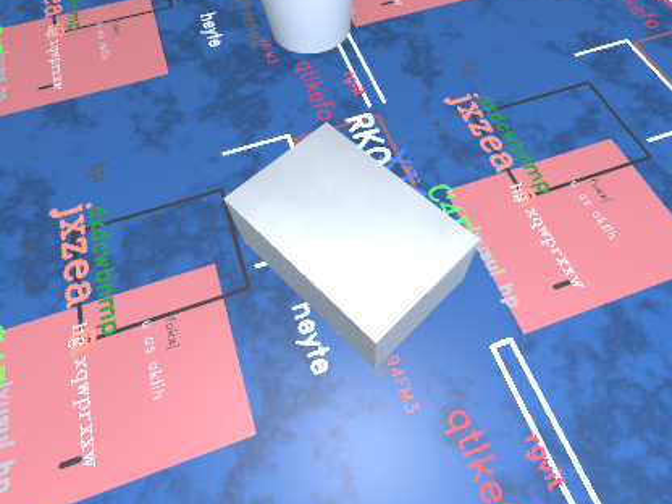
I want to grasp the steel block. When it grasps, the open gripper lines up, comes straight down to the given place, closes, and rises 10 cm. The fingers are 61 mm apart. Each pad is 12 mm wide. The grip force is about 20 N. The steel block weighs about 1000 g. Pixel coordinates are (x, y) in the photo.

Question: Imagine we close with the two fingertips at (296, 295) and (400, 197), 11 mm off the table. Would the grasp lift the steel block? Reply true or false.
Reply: true
